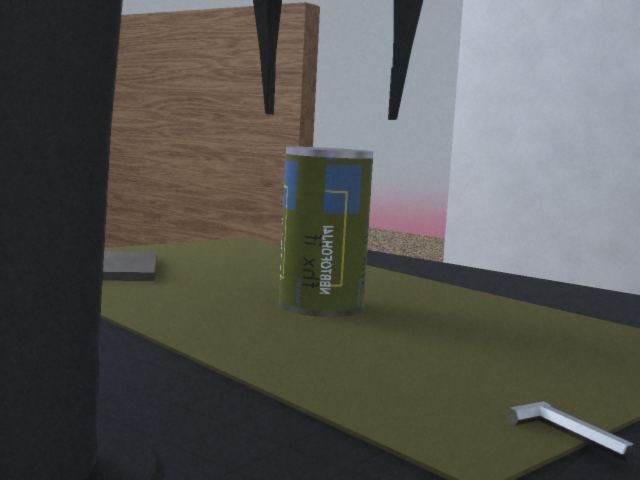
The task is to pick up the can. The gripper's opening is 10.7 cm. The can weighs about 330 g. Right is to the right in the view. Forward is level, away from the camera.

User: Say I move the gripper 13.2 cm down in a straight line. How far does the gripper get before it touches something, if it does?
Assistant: About 12.2 cm
